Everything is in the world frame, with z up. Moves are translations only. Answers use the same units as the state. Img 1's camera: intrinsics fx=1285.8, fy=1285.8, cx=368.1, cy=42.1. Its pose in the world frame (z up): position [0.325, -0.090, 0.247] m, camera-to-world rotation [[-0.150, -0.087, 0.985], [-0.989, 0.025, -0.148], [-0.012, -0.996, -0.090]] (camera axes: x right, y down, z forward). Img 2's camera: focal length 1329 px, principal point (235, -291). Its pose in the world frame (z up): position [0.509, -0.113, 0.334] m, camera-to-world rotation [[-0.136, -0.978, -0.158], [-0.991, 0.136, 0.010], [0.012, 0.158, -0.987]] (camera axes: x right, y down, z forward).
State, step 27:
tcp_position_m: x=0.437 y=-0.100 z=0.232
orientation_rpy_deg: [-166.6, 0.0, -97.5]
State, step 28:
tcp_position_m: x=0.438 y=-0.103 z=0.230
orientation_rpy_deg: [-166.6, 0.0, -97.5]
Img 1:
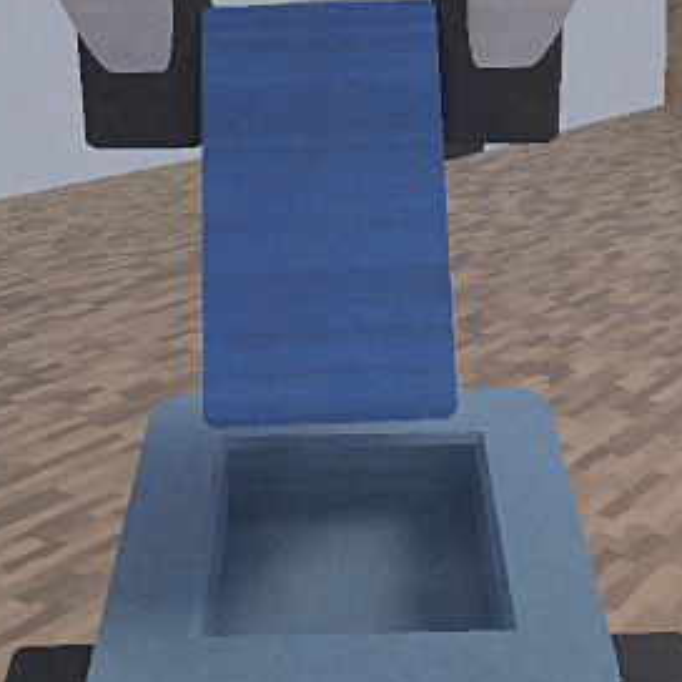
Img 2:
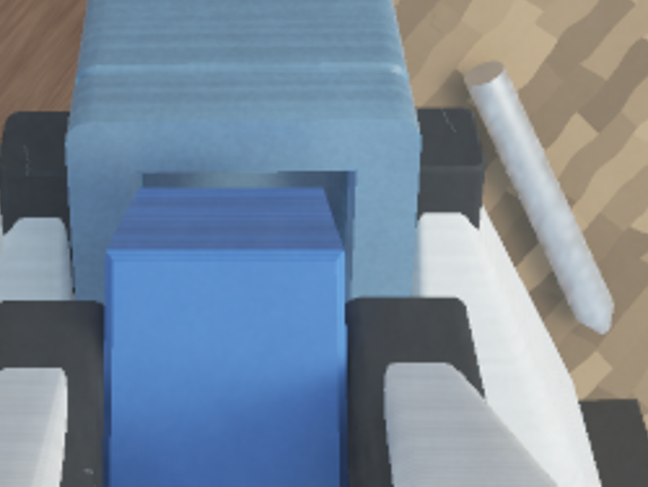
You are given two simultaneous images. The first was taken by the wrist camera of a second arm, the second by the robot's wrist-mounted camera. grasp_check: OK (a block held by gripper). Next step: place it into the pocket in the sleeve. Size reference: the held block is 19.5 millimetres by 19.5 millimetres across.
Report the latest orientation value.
[-166.6, 0.0, -97.5]

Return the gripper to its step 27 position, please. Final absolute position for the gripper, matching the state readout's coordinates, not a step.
x=0.437 y=-0.100 z=0.232
